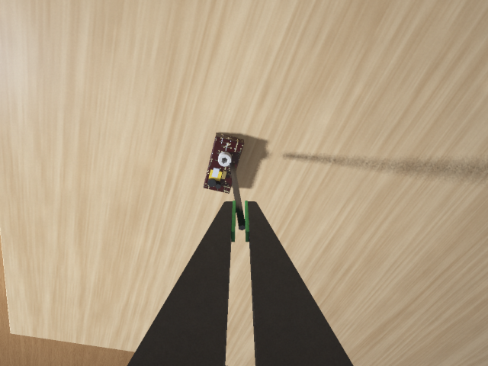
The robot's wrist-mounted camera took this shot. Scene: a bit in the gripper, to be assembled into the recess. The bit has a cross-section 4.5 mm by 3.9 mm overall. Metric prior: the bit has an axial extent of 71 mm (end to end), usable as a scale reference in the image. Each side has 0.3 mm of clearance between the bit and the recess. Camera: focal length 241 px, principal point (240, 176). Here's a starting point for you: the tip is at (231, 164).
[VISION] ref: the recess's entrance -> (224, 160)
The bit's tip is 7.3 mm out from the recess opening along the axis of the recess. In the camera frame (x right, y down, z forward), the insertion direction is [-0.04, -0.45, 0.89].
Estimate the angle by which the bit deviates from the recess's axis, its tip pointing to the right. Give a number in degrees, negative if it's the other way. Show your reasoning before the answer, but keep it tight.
Tip at (231, 164)
50 mm back along its center line: (238, 203)
If it were straight, that would be at (232, 198)
The difference has a component of 5.9 px to the right
At about 1.65 px/mm, that's 5.9 / 1.65 = 3.6 mm
Its back end leans asin(3.6 / 50) = 4° that way, so its tip points to the left
Final answer: -4

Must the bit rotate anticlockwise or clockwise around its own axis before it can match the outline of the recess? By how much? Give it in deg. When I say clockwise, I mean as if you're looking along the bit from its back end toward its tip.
Can't tell exactly from this view: probably between 46 deg clockwise and 0 deg. A closer look or another angle would help.

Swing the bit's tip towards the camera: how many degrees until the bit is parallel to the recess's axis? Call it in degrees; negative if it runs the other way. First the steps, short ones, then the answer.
If it were straight, the bit would be seen about 24° from end-on
It's seen about 29° from end-on
Its back end leans 29 - 24 = 5° further from the camera, so its tip points nearer to the camera
Final answer: -5

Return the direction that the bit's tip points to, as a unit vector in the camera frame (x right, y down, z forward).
[-0.11, -0.52, 0.85]

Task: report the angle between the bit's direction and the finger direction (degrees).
9

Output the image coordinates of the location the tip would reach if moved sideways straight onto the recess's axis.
(224, 164)

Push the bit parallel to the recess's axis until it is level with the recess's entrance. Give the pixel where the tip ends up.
(231, 160)
